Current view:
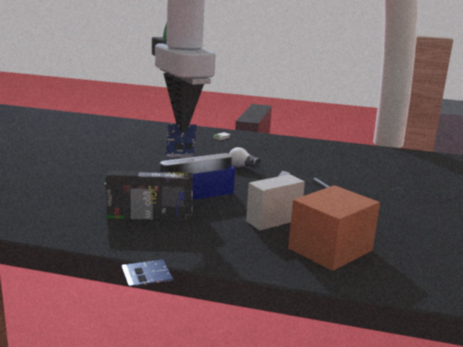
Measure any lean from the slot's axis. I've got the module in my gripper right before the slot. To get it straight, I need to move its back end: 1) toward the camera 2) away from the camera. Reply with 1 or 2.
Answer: 1

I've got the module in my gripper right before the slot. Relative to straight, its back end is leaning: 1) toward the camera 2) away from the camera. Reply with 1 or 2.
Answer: 2

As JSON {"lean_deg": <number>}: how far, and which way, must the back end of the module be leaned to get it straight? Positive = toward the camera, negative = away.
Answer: {"lean_deg": 5}

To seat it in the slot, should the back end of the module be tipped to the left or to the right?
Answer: left

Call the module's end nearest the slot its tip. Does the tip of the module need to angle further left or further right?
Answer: Further right
